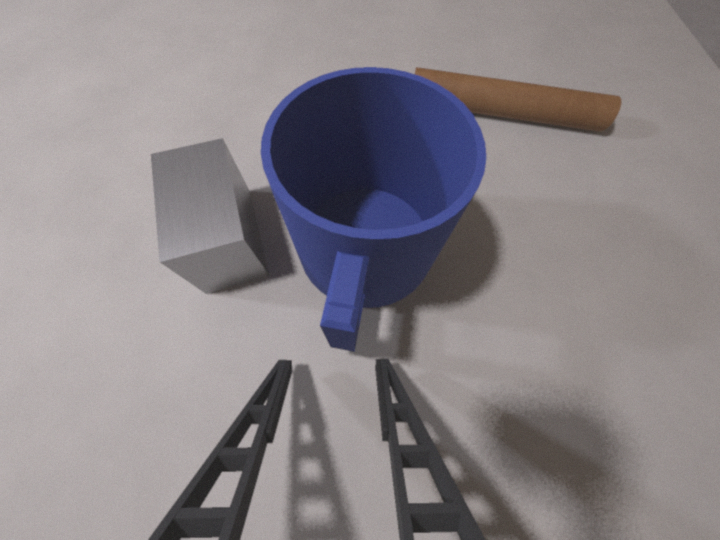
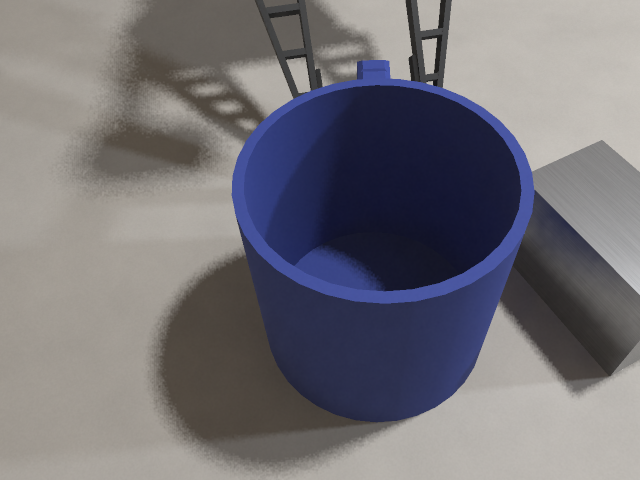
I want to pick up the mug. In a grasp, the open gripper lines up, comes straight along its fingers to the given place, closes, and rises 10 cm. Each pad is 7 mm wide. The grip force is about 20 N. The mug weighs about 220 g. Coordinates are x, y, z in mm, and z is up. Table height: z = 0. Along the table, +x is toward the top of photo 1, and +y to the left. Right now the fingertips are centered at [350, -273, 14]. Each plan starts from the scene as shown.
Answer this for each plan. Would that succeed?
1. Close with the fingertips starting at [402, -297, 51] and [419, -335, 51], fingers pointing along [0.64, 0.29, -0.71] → No.
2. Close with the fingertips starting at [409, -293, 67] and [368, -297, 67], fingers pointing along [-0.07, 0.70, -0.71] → Yes.
